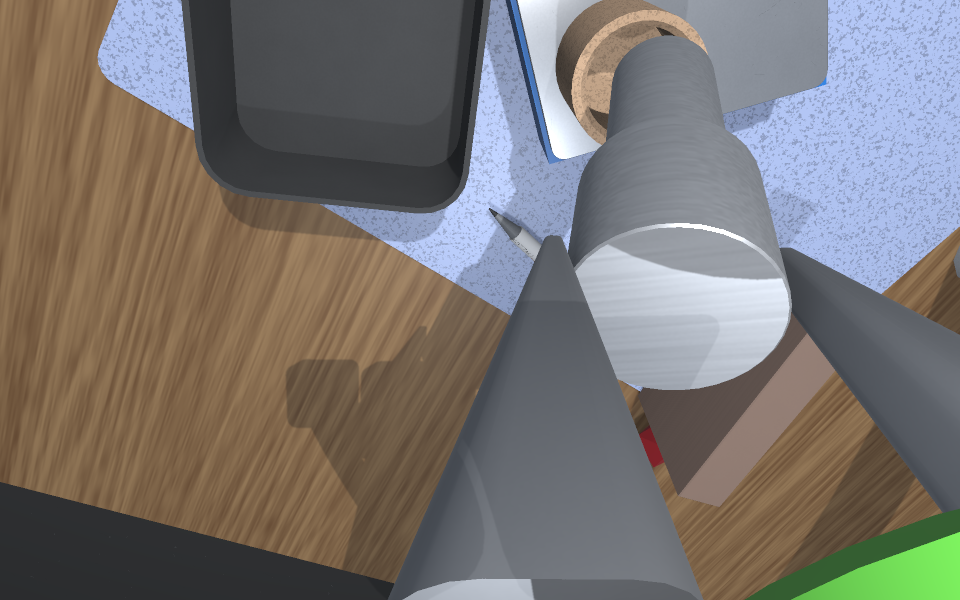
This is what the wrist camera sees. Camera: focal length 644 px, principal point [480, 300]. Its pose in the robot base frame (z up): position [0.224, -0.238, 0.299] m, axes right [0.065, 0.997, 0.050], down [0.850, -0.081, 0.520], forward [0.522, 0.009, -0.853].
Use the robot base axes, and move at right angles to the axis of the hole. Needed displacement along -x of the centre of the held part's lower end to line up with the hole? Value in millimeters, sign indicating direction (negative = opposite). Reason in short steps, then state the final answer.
Move right ≈ -2.7 mm, along [0.06, 1.00, 0.00]
Move toward the bottom of the picture ≈ 3.7 mm, along [1.00, -0.06, 0.00]
x: -2.7 × 0.06 + 3.7 × 1.0 = 3.5 mm
Answer: -3.5

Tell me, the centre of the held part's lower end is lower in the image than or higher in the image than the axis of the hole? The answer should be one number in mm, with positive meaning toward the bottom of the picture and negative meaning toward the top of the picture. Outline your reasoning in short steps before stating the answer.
Tip at [662, 83], hole at [640, 85]
Gap along the axis ≈ 14.5 mm
Pushed straight in, it lands at [649, 73]
Its miss has a component of 11.3 px toward the top of the picture
Scale that way ≈ 3.07 px/mm
Offset = 11.3 / 3.07 = 3.7 mm
Answer: -3.7

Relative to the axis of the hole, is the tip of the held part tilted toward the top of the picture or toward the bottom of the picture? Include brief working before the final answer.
Tip at [662, 83]
50 mm back along its center line: [665, 160]
If it were straight, that would be at [719, 130]
The difference has a component of 32.8 px toward the bottom of the picture
At about 3.87 px/mm, that's 32.8 / 3.87 = 8.5 mm
Its rear end leans asin(8.5 / 50) = 10° that way, so its tip points toward the top of the picture
Answer: Up

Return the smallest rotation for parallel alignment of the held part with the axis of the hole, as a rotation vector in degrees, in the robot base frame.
[-15, -9, 0]

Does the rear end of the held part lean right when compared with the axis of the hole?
No

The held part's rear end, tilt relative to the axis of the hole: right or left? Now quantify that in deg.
14° left

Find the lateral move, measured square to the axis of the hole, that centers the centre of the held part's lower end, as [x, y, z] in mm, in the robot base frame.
[3.5, -2.9, 0.0]
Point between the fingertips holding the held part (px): [666, 257]
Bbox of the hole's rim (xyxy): [586, 27, 694, 138]
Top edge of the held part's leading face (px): [669, 40]
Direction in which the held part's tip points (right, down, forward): [0.19, -0.65, 0.74]
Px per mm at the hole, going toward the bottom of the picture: 3.0
